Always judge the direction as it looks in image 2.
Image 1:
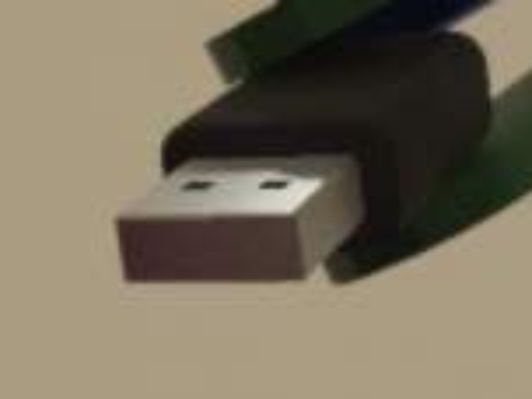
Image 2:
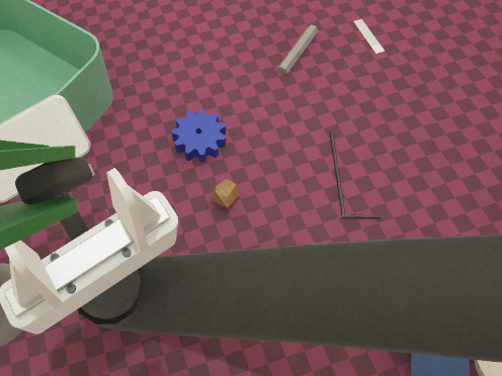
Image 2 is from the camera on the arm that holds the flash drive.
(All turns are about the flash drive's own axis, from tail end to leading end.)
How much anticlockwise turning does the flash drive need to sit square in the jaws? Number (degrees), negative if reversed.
-23.2

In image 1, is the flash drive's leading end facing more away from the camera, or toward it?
toward
